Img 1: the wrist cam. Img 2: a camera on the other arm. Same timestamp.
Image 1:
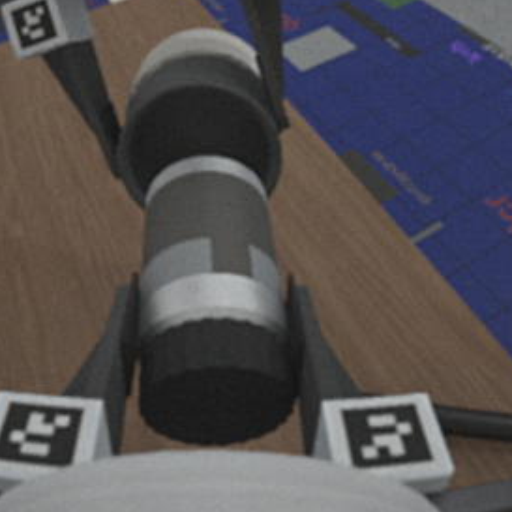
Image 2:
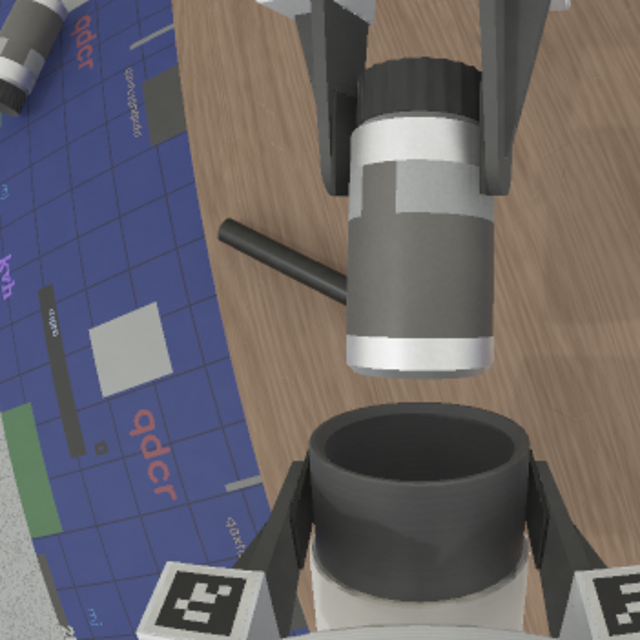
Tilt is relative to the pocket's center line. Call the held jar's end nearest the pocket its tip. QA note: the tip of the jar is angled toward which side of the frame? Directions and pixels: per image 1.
Left

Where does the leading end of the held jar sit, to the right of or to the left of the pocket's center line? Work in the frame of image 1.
Right

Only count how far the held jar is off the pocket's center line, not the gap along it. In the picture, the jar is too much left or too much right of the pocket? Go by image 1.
Too much right

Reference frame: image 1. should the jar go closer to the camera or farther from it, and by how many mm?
closer to the camera, 5.7 mm

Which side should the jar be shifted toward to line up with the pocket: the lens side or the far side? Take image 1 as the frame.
the lens side

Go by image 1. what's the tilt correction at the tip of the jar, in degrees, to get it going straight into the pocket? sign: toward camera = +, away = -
-9°

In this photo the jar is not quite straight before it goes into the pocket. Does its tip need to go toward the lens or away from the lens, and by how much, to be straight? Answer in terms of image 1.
Away from the lens, 9°
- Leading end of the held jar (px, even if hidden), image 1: [206, 200]
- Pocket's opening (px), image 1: [199, 161]
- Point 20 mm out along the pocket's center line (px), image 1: [198, 194]
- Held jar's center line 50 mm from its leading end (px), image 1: [213, 343]
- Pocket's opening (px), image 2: [419, 436]
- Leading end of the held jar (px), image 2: [419, 371]
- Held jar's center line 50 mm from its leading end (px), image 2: [422, 153]
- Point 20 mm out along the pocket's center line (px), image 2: [419, 348]
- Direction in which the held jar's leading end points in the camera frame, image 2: [-0.01, 1.00, -0.08]
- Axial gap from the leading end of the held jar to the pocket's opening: 13.1 mm
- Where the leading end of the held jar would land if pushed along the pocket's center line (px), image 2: [419, 426]
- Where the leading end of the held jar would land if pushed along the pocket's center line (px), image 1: [206, 179]

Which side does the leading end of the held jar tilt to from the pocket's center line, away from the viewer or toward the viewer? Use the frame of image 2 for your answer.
Toward

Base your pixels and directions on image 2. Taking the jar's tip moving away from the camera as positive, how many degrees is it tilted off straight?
-10°
